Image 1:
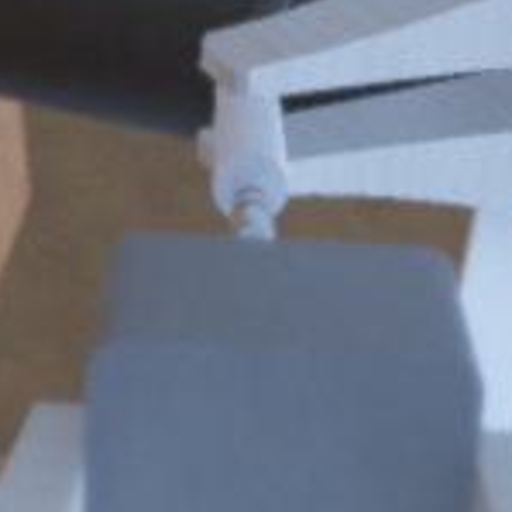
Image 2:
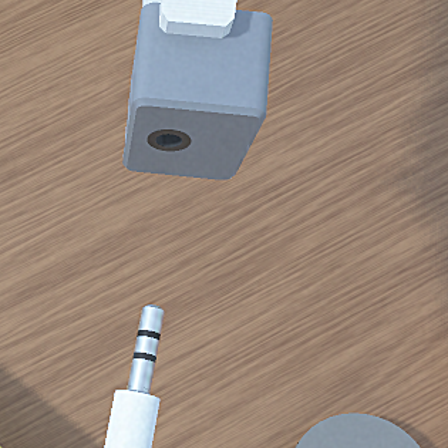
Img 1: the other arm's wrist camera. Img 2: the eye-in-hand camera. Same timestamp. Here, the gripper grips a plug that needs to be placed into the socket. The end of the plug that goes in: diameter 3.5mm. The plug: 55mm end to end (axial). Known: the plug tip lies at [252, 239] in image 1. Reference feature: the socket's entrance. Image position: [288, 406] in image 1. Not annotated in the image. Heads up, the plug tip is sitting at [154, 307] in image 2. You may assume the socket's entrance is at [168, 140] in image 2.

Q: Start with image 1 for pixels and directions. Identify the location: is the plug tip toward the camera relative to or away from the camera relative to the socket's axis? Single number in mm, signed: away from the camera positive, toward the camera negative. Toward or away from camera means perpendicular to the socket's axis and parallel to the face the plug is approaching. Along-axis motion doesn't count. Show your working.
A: Image 1: tip at [252, 239], socket at [288, 406]
Image 2: tip at [154, 307], socket at [168, 140]
Let g be the gap along the axis, d the offset away from image 1's camera, and s the offset to the right in image 1
s ≈ -2.3 mm
In image 1 it looks 13.8 mm out along the axis: 0.51 g - 0.86 d - 0.02 s = 13.8
In image 2 it looks 24.5 mm out along the axis: 0.88 g - 0.08 d - 0.46 s = 24.5
Solving: g = 26.6 mm, d = -0.2 mm
Answer: -0.2

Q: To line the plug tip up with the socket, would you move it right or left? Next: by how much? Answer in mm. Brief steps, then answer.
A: Tip at [252, 239], socket at [288, 406]
Gap along the axis ≈ 26.5 mm
Pushed straight in, it lands at [255, 401]
Its miss has a component of 33.0 px left
Scale that way ≈ 14.55 px/mm
Offset = 33.0 / 14.55 = 2.3 mm
Answer: 2.3 mm right

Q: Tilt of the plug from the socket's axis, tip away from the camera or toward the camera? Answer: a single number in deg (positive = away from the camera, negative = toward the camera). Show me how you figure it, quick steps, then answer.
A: Tip at [252, 239]
30 mm back along its center line: [248, 138]
If it were straight, that would be at [250, 113]
The difference has a component of 24.7 px away from the camera
At about 9.25 px/mm, that's 24.7 / 9.25 = 2.7 mm
Its rear end leans asin(2.7 / 30) = 5° that way, so its tip points toward the camera
Answer: -5
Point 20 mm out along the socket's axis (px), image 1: [281, 277]
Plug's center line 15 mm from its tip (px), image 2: [136, 401]
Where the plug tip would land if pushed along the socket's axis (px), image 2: [168, 147]
